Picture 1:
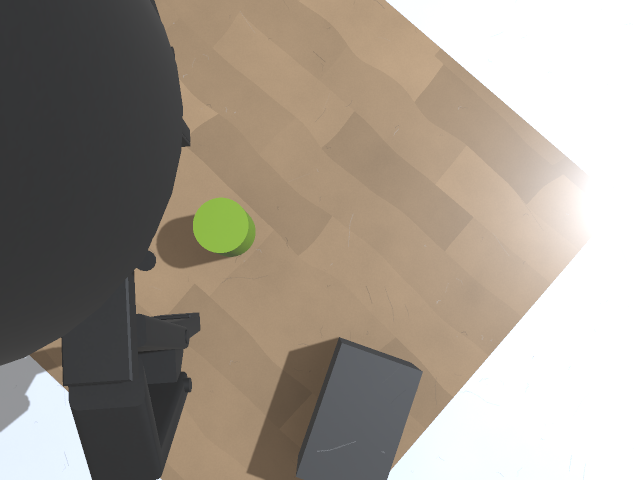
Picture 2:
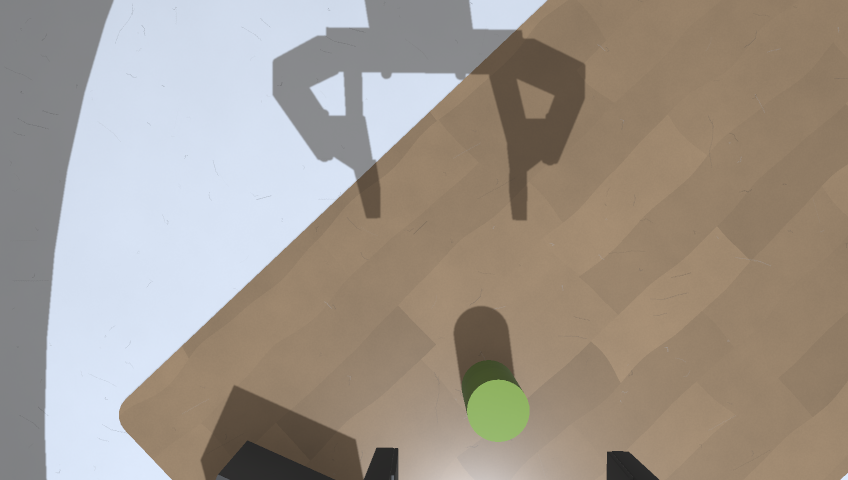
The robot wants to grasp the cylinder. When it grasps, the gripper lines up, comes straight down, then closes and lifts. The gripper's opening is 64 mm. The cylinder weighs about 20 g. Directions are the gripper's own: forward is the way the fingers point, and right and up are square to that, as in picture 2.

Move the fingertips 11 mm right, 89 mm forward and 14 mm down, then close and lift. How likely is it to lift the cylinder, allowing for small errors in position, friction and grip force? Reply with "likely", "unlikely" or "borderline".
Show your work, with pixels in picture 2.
Open fingertips: (430, 413) and (562, 415)
Their height above the table: 18 mm
Way in: clear.
The fingers overlap it by 18 mm from their tips.
Width at the pads: 27 mm
Once gripped, the pads press on it about 5° from head-on.
Weight: about 20 g
Center of mass: (493, 398), 8 mm horizontally from the middle of where it's gripped
The pads can hold that.
Answer: likely
